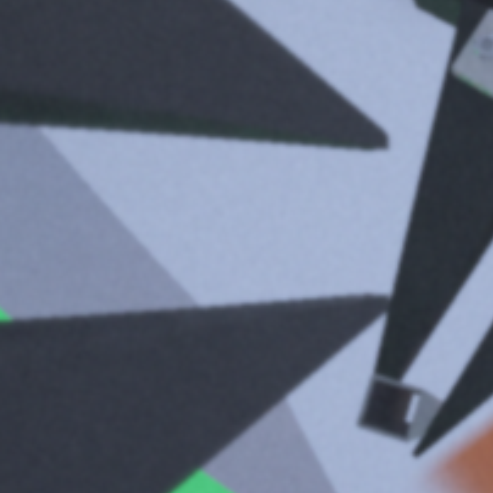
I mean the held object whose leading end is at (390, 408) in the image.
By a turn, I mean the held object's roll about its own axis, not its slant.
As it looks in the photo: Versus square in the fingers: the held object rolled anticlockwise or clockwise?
anticlockwise

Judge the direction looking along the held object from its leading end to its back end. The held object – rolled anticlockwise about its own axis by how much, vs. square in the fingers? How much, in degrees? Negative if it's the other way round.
16.5

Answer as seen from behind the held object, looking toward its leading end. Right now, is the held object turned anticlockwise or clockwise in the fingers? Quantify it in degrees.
16.5 deg clockwise

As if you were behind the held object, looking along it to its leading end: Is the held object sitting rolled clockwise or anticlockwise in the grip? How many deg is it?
16.5 deg clockwise
